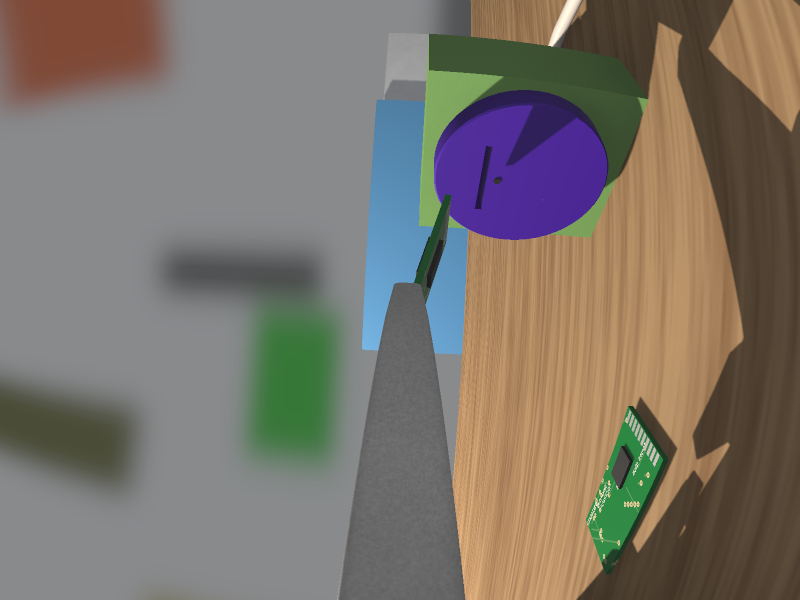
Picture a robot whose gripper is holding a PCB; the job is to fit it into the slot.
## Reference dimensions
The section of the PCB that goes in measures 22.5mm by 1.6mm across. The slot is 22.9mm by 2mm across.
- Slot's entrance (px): (483,179)
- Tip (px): (445,219)
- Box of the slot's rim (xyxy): [474, 146, 493, 209]
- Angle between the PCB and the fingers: 21°
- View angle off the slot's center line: 40°
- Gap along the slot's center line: 14.3 mm
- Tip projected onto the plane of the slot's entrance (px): (445,184)
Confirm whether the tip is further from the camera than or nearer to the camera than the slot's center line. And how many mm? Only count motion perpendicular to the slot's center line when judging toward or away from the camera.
0.8 mm further
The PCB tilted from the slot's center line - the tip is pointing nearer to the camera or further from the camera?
Nearer
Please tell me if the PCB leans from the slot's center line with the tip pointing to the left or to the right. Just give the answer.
Right
